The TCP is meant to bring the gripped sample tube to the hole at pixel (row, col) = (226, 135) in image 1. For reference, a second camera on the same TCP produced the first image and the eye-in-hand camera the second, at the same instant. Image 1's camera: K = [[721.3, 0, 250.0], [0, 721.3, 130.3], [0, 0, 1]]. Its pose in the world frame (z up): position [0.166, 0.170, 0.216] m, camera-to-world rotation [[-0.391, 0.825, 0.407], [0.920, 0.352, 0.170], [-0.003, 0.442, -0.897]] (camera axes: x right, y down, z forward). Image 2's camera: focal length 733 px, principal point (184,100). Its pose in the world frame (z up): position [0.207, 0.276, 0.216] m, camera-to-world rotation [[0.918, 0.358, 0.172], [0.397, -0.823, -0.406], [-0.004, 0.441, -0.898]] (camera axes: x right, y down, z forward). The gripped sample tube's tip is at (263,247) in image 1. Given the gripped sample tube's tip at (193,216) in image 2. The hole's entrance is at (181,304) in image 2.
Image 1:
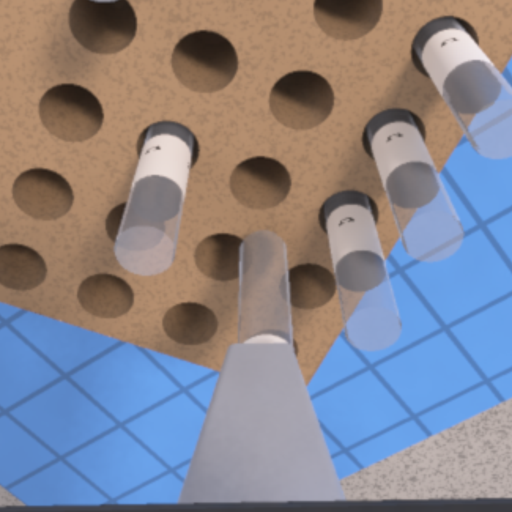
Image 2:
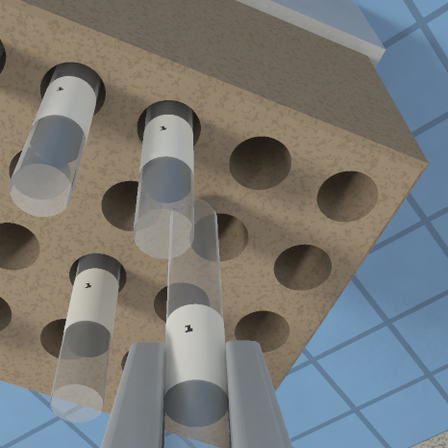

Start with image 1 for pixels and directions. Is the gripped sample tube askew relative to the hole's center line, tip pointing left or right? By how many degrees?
0°
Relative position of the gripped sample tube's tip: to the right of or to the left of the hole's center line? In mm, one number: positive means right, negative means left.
25.0
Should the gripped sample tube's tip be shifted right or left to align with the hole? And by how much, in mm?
Left, 25.0 mm
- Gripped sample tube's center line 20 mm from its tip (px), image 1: (264,318)
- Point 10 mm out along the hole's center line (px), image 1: (127,257)
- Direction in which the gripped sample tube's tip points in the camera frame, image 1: [0.00, -0.44, 0.90]
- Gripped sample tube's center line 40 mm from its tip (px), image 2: (195,384)
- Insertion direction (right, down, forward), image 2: [0.00, -0.44, 0.90]
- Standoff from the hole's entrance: 3.9 mm
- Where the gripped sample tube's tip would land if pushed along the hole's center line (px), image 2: (193,204)
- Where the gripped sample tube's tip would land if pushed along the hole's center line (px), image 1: (262,236)
